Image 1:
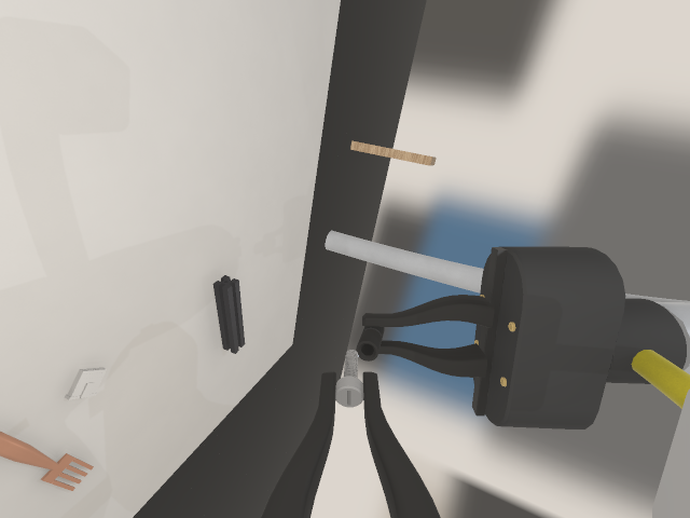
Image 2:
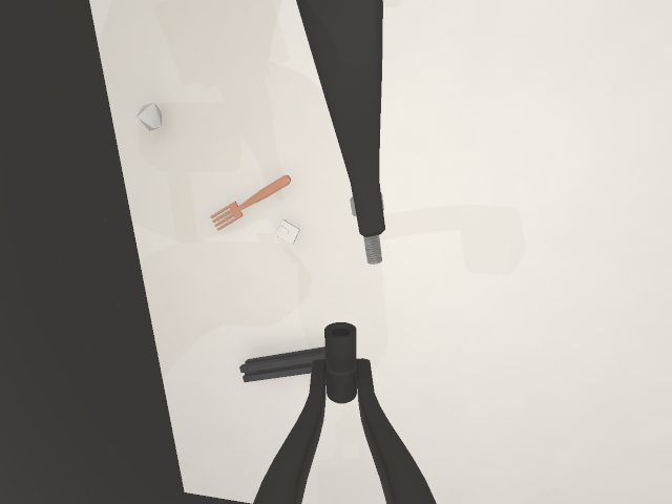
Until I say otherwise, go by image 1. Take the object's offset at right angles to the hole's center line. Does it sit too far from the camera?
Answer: No.
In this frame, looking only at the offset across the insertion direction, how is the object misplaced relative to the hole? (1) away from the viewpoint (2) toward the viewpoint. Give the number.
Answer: 2
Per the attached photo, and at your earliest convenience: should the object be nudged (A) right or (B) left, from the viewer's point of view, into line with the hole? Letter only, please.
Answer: A
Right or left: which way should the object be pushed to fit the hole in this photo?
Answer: It should be pushed to the right.
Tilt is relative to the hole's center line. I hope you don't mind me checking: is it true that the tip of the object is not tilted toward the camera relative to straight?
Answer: No
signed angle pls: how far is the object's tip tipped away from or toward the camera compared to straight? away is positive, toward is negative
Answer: -6°
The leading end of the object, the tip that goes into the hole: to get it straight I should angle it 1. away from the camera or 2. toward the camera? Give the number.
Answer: 1
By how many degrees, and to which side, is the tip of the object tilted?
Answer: 12° to the left
